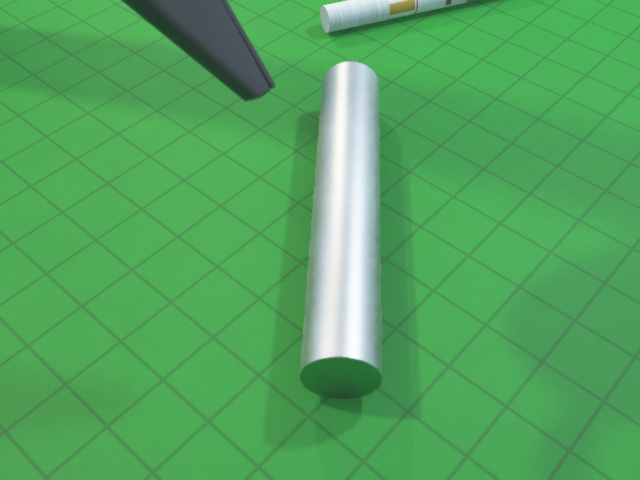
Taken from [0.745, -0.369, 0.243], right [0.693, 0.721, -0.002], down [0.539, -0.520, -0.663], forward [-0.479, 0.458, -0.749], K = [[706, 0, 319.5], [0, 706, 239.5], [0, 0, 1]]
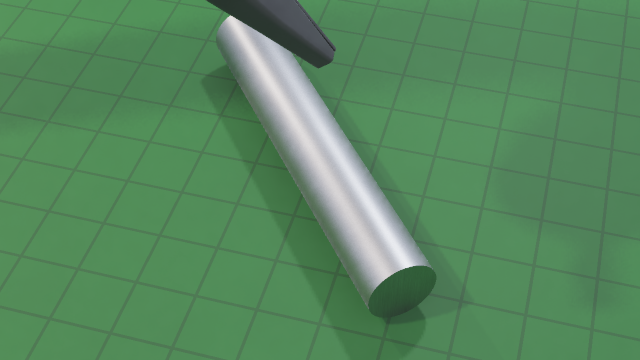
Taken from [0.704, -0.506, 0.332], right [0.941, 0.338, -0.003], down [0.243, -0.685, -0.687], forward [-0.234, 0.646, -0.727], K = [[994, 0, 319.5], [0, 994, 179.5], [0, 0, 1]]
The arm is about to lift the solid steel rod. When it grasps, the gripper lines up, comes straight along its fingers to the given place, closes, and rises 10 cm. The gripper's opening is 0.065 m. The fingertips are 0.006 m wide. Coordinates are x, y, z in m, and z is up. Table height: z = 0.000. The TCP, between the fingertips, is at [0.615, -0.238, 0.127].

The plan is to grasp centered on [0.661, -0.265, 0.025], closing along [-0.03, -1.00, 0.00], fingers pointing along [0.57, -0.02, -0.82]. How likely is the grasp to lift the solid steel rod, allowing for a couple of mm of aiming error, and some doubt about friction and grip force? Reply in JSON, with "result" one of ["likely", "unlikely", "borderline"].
{"result": "unlikely"}
